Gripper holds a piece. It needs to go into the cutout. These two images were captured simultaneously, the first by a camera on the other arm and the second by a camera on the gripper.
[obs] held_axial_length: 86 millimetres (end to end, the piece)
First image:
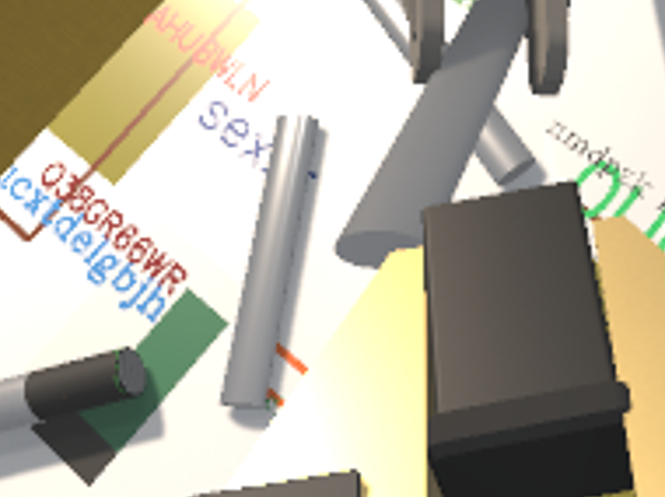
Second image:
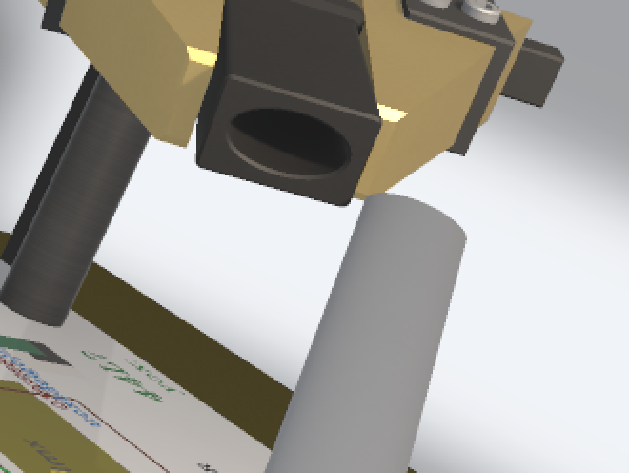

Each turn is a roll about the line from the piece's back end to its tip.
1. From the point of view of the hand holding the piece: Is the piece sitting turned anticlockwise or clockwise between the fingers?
clockwise
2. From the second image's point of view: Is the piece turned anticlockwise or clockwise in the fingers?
clockwise
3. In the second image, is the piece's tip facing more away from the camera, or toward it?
away
